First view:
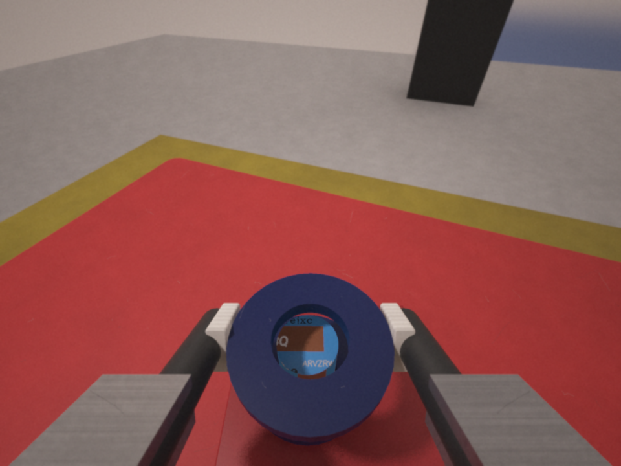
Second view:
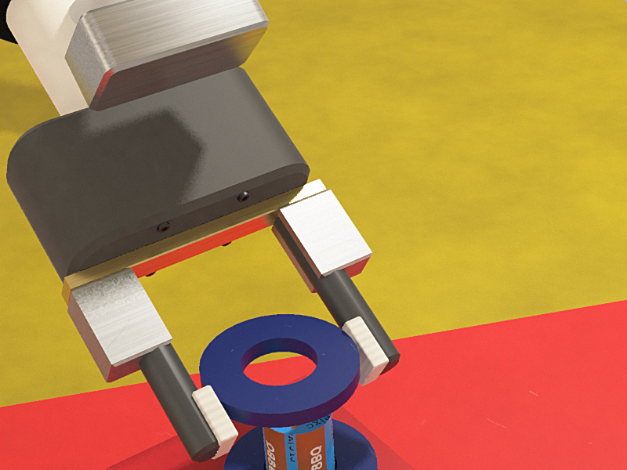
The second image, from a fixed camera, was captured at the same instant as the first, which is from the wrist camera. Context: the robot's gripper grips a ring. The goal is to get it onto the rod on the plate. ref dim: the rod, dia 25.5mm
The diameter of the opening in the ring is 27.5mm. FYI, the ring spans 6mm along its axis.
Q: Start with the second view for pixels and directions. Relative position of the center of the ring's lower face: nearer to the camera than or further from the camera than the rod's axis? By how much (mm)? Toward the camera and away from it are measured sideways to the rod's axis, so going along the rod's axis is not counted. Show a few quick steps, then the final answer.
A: The second view: lower end at [280, 375], rod at [296, 410]
The first view: lower end at [310, 346], rod at [307, 342]
Let g be the gap along the axis, d the offset away from the second view's camera, and s the offset to the right in the second view
s ≈ -4.8 mm
In the second view it looks 13.1 mm out along the axis: 0.77 g + 0.64 d = 13.1
In the first view it looks -1.2 mm out along the axis: 0.44 g - 0.76 d + 0.48 s = -1.2
Solving: g = 12.3 mm, d = 5.7 mm
=> further, 5.7 mm

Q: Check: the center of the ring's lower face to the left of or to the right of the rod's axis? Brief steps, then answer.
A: Lower end at [280, 375], rod at [296, 410]
Gap along the axis ≈ 12.3 mm
Pushed straight on, it lands at [282, 401]
Its miss has a component of 13.3 px to the left
Scale that way ≈ 2.76 px/mm
Offset = 13.3 / 2.76 = 4.8 mm
=> left

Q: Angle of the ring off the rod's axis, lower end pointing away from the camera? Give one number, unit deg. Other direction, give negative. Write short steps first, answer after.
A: If it were straight, the ring would be seen about 52° from end-on
It's seen about 52° from end-on
Its tail end leans 52 - 52 = 0°
=> 0
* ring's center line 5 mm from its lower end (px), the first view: [310, 339]
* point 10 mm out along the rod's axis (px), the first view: [307, 330]
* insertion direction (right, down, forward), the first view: [0.00, 0.73, 0.68]
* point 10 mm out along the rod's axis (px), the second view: [295, 389]
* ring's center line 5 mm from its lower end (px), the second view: [279, 364]
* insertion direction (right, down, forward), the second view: [0.05, 0.85, 0.53]
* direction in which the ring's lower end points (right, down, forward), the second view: [0.05, 0.85, 0.53]
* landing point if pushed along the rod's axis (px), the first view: [310, 360]
